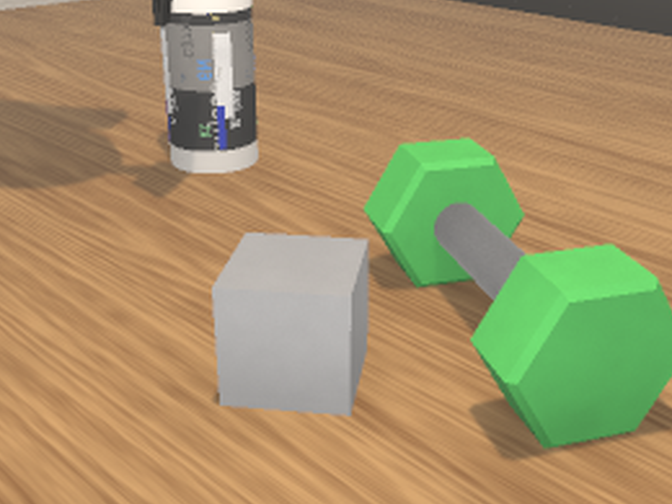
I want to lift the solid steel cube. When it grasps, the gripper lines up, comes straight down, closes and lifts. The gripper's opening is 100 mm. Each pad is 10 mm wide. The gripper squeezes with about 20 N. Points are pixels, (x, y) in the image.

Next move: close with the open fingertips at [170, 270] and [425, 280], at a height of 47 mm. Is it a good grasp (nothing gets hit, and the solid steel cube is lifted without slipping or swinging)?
Yes.
